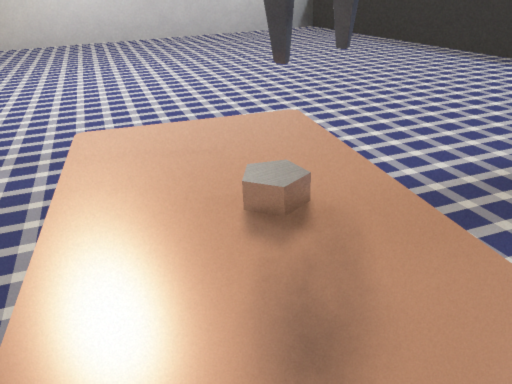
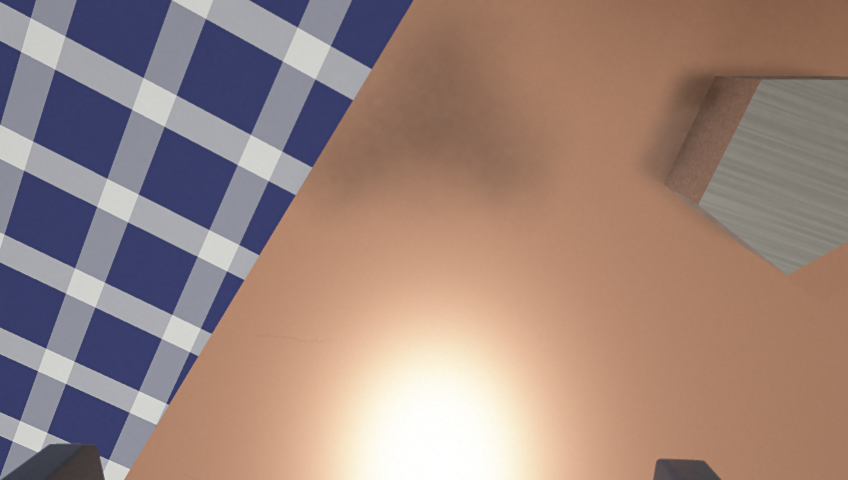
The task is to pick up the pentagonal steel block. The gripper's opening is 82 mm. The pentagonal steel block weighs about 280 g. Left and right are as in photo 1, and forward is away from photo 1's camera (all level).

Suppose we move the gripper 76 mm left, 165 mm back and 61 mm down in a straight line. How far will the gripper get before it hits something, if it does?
All the way
